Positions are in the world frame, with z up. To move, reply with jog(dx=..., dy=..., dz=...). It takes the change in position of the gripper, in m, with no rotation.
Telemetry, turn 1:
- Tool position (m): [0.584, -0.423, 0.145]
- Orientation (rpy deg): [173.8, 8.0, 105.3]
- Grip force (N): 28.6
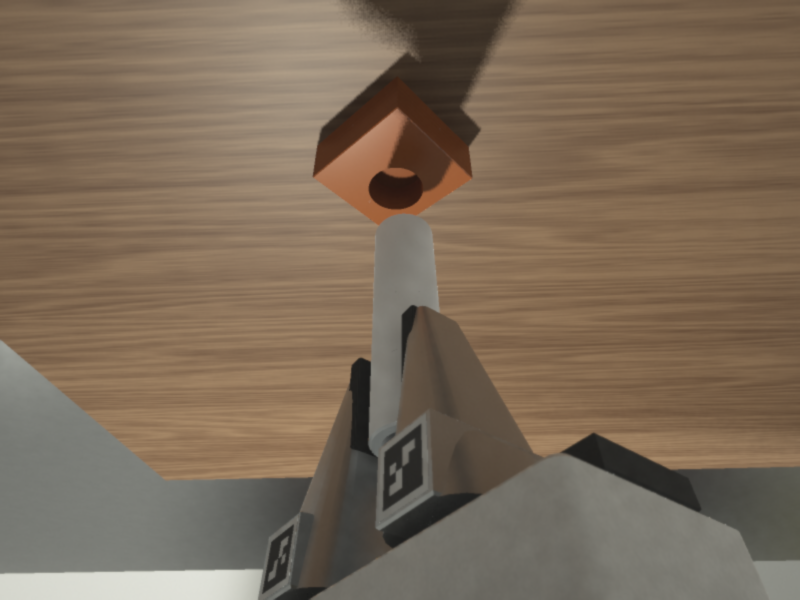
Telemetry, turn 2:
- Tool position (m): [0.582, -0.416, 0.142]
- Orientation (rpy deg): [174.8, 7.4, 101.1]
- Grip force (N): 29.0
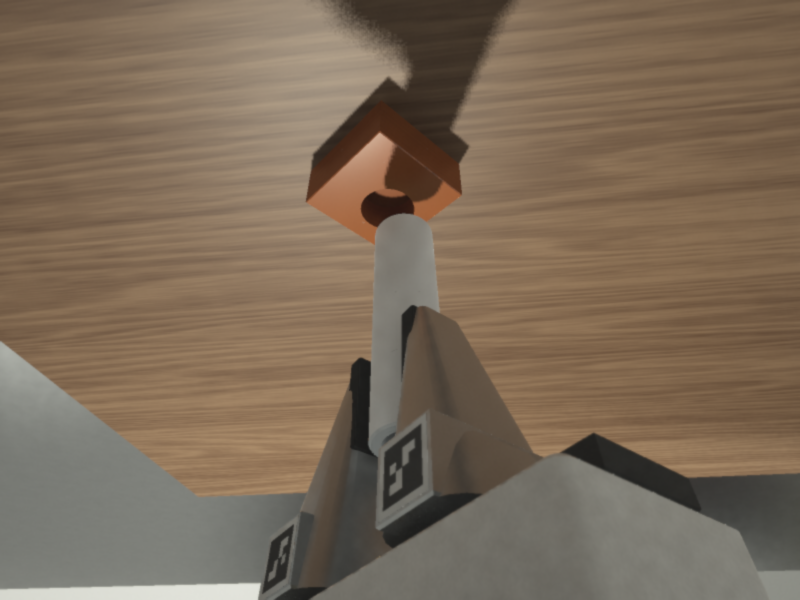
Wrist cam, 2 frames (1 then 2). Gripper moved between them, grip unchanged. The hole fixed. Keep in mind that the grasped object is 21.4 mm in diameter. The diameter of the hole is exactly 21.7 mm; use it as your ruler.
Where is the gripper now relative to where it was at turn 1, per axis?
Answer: [-0.002, 0.007, -0.003]

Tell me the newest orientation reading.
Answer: [174.8, 7.4, 101.1]

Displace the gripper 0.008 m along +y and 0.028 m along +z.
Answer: jog(dx=0.000, dy=0.008, dz=0.028)
